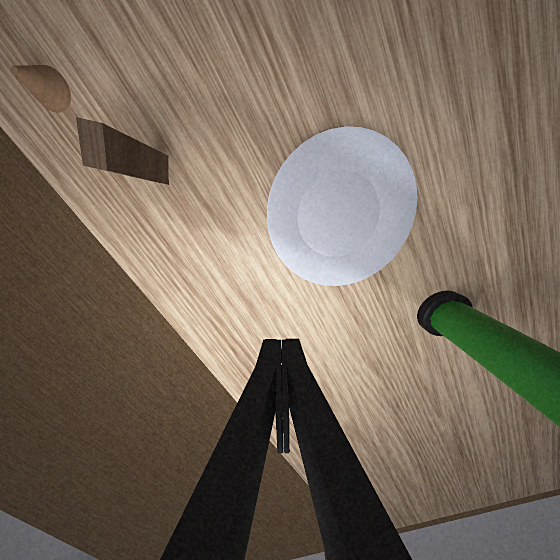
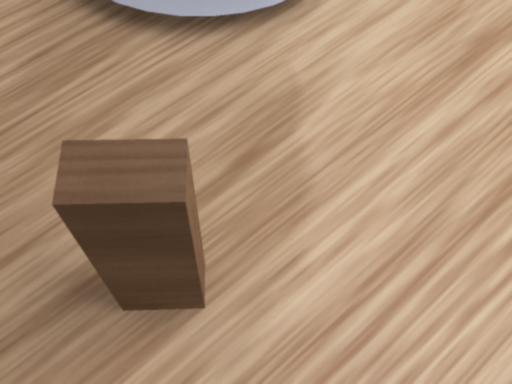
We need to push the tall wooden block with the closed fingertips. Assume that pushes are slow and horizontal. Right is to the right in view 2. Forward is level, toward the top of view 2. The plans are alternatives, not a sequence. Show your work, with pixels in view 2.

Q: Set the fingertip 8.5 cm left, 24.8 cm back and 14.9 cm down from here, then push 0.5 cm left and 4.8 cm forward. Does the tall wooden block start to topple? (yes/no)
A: Center of mass: (148, 242)
Path: (131, 322) to (131, 181)
The push is 9.7 cm up, and the edge of the base is 1.2 cm past the center of mass.
Tipping takes table friction over about 0.1, and most tables have more.
Answer: yes

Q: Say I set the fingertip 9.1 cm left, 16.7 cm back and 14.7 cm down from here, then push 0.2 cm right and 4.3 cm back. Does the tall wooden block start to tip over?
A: Center of mass: (148, 242)
Path: (137, 99) to (128, 205)
The push is 9.9 cm up, and the edge of the base is 1.2 cm past the center of mass.
Tipping takes table friction over about 0.1, and most tables have more.
Answer: Yes
